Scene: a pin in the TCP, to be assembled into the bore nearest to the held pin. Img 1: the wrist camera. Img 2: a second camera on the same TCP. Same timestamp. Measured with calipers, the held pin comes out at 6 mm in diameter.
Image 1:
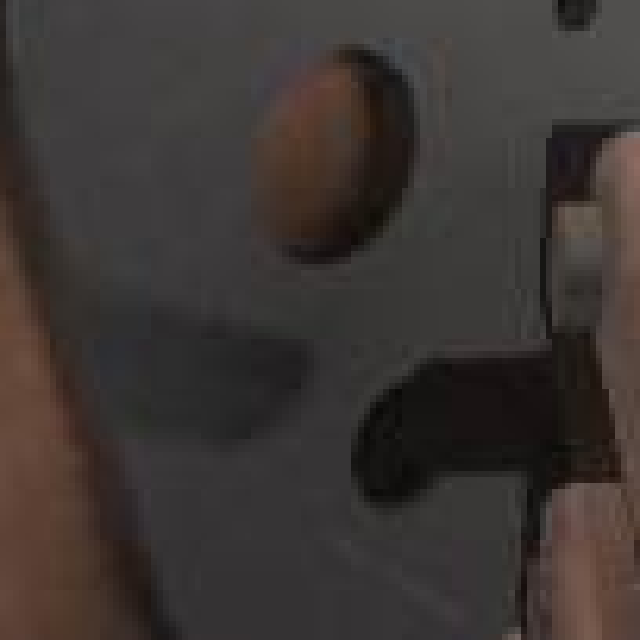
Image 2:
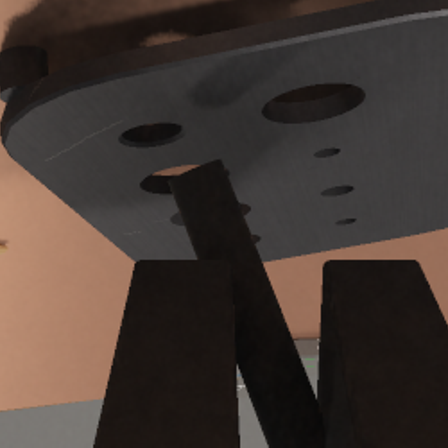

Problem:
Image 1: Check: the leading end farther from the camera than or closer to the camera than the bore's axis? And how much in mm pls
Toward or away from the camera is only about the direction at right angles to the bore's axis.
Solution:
Closer, 4 mm
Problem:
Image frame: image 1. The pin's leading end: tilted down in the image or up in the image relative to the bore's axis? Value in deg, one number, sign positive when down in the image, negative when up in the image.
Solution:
19
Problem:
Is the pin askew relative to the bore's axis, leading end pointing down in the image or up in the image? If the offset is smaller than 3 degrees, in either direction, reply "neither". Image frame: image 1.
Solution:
Down
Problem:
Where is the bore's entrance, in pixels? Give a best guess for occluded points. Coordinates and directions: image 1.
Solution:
(403, 445)
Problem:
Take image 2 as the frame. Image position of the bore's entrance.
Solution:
(152, 135)
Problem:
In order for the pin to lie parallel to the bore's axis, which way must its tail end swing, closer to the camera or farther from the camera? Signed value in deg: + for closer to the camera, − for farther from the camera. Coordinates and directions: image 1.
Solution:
1
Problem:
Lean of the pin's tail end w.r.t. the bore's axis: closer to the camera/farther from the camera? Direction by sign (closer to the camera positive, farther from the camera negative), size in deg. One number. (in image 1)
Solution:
-1
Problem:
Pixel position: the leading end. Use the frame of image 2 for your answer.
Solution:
(194, 170)
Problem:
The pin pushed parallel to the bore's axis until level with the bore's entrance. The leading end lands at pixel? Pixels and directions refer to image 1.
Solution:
(373, 389)
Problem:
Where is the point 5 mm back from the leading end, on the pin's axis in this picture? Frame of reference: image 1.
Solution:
(518, 413)
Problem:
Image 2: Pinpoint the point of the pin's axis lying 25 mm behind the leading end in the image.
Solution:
(290, 417)
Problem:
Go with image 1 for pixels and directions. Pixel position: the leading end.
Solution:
(439, 416)
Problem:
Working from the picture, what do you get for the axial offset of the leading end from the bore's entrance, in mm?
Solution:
5 mm
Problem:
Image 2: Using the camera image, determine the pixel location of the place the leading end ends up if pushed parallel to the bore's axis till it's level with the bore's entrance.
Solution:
(188, 124)
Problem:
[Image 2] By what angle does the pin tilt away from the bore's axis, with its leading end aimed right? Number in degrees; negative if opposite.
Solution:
-14
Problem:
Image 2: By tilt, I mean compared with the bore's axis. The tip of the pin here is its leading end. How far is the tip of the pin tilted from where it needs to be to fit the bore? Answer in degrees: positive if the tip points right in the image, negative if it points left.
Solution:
-14°
